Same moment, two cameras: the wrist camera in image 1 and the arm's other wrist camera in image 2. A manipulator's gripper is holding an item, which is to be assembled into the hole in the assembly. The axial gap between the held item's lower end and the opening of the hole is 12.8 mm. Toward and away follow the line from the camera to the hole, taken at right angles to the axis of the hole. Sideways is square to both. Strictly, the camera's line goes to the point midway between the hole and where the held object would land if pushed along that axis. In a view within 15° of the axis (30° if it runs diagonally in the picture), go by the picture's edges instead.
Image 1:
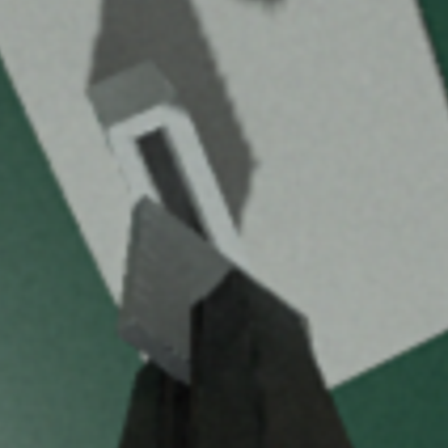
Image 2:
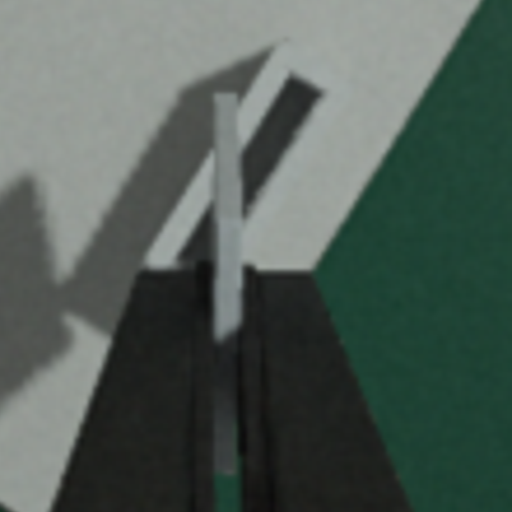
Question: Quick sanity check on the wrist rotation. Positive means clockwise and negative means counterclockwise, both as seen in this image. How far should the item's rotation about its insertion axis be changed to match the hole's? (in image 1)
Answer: 29°
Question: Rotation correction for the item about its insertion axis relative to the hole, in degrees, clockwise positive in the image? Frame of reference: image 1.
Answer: +29
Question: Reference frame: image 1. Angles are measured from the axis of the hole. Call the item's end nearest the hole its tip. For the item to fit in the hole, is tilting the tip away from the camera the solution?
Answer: No
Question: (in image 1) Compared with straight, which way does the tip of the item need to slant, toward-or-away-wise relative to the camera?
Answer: Toward the camera
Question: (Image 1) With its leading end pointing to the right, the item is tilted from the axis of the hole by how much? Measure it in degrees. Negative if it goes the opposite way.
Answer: 11
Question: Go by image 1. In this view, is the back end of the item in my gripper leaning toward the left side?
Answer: Yes
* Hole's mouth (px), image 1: (189, 222)
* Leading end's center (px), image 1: (221, 262)
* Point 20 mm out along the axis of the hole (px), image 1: (236, 299)
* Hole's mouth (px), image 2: (242, 184)
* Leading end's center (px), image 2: (222, 203)
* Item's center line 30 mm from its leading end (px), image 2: (225, 342)
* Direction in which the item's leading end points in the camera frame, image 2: [-0.01, -0.21, 0.98]
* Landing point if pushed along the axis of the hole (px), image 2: (234, 186)
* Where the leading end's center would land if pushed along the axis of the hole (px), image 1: (192, 215)
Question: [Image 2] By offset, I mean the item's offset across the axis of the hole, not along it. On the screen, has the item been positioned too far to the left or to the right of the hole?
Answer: It has been positioned too far to the left.
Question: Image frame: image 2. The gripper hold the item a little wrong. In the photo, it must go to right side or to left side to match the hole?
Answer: Right side
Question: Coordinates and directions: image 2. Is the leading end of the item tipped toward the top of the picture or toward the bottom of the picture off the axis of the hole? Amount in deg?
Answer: Up, 15°
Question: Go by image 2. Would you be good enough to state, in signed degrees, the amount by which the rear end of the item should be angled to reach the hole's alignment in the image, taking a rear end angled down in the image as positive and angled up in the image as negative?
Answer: -15°
